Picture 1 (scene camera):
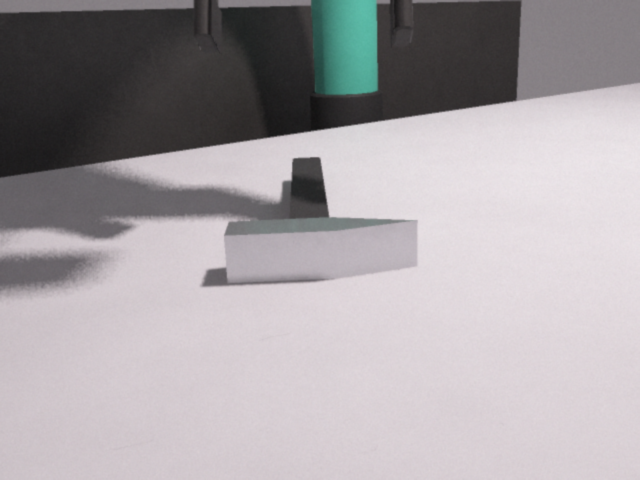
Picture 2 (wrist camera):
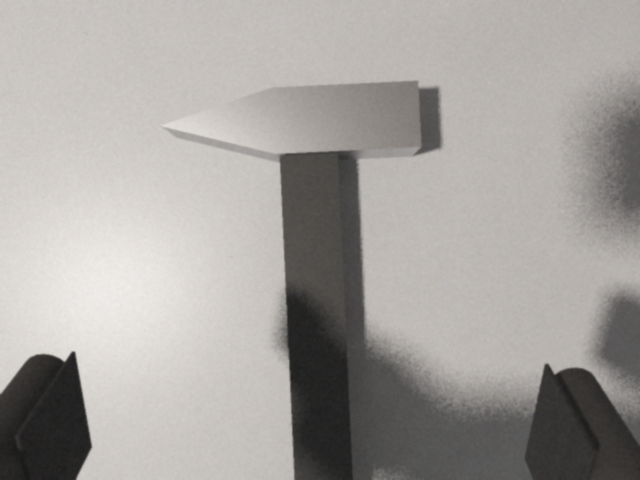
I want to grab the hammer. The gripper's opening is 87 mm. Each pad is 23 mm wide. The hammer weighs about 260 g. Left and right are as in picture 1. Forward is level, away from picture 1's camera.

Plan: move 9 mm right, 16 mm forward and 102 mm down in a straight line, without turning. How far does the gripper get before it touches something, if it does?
About 93 mm
